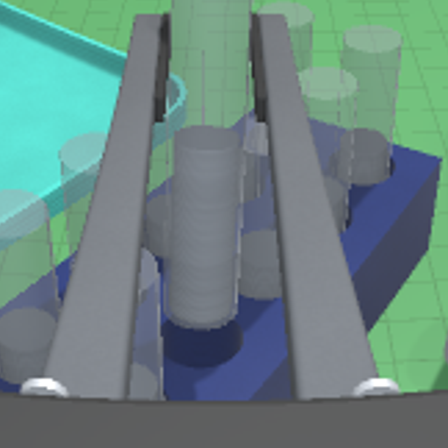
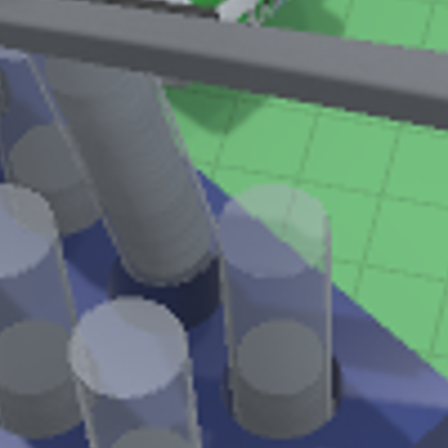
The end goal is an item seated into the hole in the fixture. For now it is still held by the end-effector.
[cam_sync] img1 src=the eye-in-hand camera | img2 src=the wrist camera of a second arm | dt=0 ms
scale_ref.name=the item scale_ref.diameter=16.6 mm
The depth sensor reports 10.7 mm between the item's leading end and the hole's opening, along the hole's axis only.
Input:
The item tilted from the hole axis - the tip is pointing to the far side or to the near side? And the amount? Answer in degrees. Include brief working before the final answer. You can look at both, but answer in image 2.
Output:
If it were straight, the item would be seen about 35° from end-on
It's seen about 42° from end-on
Its upper end leans 42 - 35 = 7° to the far side, so its tip points to the near side
=> near side, 7°

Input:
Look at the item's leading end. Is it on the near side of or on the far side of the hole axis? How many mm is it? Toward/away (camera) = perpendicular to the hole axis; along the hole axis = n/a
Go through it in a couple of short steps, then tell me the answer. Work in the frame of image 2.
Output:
Image 2: tip at (172, 249), hole at (166, 283)
Image 1: tip at (199, 311), hole at (200, 337)
Let g be the gap along the axis, d the offset away from image 2's camera, and s the offset to the right in image 2
s ≈ 1.7 mm
In image 2 it looks 5.4 mm out along the axis: 0.56 g + 0.83 d = 5.4
In image 1 it looks -0.1 mm across the axis (right is positive): 0.94 d + 0.33 s = -0.1
Solving: g = 10.7 mm, d = -0.7 mm
=> near side, 0.7 mm

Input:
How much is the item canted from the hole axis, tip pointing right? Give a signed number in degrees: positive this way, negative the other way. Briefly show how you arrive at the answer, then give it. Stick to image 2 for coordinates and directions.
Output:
Tip at (172, 249)
30 mm back along its center line: (119, 125)
If it were straight, that would be at (156, 134)
The difference has a component of 35.8 px left
At about 6.62 px/mm, that's 35.8 / 6.62 = 5.4 mm
Its upper end leans asin(5.4 / 30) = 10° that way, so its tip points right
=> 10
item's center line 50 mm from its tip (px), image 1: (207, 112)
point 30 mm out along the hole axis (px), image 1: (199, 244)
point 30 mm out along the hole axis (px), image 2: (150, 175)
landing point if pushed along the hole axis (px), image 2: (177, 285)
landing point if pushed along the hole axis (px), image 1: (200, 342)
